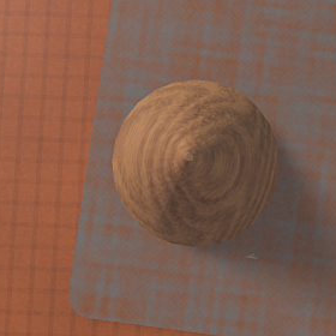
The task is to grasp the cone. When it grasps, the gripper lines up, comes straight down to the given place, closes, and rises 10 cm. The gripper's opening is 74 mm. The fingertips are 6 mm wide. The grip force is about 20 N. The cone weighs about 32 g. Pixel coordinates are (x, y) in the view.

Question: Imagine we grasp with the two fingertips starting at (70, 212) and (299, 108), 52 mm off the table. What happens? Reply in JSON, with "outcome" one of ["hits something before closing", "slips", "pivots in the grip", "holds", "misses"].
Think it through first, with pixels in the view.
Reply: Way in: clear.
Between the pads: nothing. They close 5 mm short of it.
Answer: {"outcome": "misses"}
